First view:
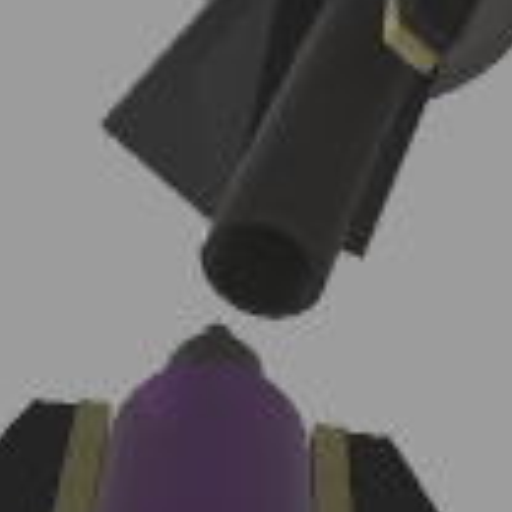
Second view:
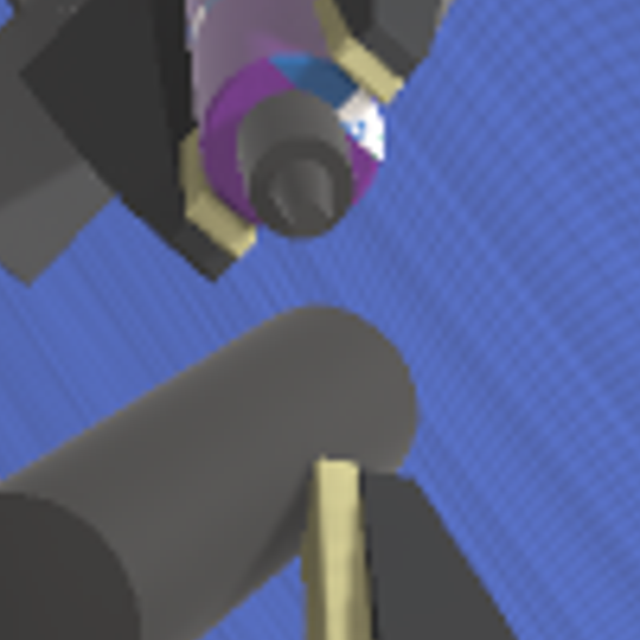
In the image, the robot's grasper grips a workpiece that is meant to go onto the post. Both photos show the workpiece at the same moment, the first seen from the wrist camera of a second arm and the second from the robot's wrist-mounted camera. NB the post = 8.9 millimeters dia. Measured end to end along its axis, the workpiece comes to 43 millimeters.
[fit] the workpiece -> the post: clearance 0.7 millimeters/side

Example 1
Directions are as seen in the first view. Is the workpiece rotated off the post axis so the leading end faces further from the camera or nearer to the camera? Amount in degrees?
19° further

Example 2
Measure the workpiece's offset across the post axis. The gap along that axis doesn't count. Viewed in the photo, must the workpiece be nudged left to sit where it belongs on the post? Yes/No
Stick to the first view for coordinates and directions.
Yes

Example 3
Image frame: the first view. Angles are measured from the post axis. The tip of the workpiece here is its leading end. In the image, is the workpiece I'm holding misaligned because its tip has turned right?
No

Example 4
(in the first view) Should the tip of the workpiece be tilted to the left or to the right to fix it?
The tip should be tilted to the right.

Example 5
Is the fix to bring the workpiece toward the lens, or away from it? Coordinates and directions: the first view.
Toward the lens, 2.8 mm.

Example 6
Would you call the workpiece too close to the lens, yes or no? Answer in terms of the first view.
No
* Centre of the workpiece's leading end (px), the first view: (261, 267)
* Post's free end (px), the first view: (217, 338)
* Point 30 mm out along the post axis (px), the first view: (225, 229)
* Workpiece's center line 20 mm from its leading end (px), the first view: (315, 154)
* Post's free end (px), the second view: (309, 220)
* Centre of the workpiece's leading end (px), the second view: (324, 401)
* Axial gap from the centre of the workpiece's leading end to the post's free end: 27.4 mm
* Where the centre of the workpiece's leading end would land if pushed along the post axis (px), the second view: (300, 281)
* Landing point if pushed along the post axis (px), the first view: (259, 372)
